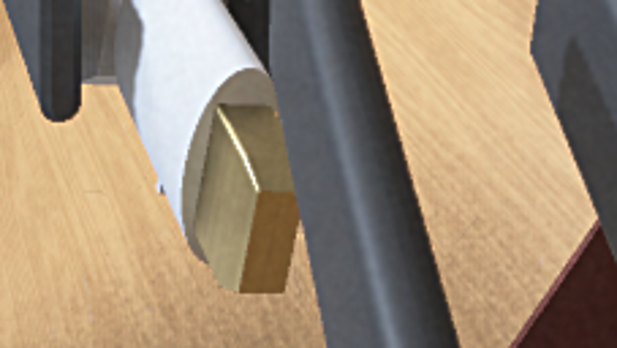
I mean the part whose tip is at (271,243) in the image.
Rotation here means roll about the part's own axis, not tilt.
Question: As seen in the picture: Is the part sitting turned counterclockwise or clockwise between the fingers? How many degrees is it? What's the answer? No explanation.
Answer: clockwise, 8.0°

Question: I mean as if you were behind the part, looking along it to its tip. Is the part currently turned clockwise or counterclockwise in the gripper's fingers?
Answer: counterclockwise

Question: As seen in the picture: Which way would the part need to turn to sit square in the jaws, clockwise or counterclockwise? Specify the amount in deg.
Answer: counterclockwise, 8.0°

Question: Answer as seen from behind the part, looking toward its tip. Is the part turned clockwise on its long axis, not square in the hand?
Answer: no
